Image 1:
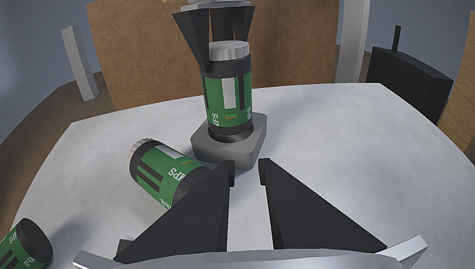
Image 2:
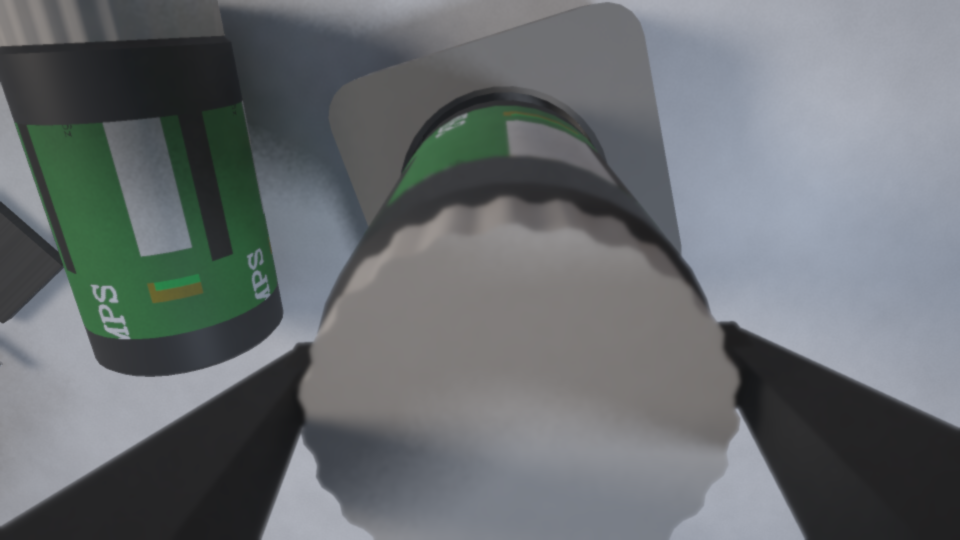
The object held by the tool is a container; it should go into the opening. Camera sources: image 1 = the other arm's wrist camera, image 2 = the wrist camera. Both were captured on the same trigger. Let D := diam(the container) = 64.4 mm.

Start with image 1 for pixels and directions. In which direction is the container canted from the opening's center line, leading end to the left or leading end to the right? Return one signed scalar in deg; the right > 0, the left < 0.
0
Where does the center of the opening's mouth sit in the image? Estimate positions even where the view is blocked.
[230, 128]
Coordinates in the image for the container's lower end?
[230, 122]
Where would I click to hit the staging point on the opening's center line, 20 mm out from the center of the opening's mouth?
[229, 116]
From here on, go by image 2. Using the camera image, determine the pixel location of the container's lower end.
[504, 203]
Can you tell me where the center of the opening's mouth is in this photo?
[504, 195]
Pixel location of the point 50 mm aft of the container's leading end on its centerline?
[508, 261]
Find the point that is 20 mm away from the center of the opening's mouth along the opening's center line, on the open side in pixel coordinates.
[505, 213]
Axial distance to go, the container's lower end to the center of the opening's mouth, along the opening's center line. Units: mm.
9.4 mm
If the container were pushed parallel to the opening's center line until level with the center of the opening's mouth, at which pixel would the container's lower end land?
[504, 195]
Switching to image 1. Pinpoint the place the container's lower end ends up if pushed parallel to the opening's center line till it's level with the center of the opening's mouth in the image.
[230, 128]
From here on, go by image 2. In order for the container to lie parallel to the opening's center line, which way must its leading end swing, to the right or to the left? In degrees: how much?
0°
